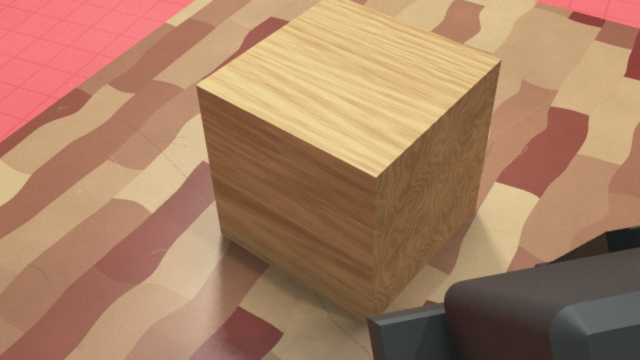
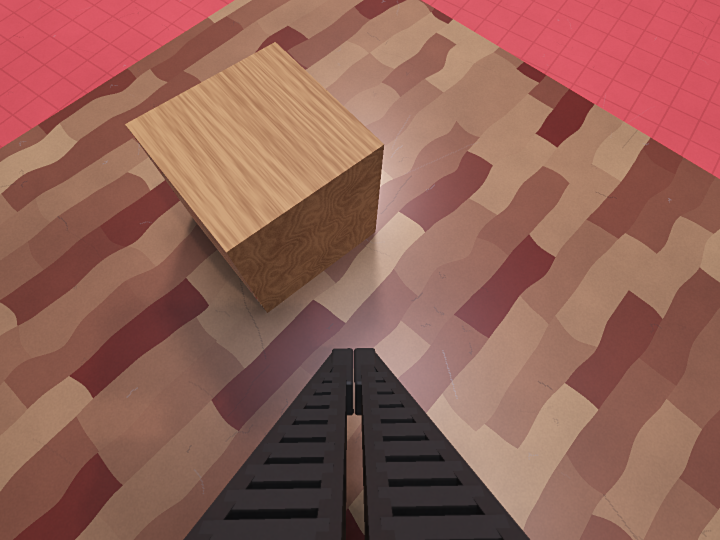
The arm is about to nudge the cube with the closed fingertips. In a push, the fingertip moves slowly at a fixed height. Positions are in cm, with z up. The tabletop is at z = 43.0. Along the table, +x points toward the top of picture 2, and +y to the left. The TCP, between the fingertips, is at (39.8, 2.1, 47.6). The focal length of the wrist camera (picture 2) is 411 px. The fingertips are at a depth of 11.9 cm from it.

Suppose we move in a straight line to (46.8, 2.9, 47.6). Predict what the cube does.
It slides, and turns counterclockwise by about 25° (seen from above).
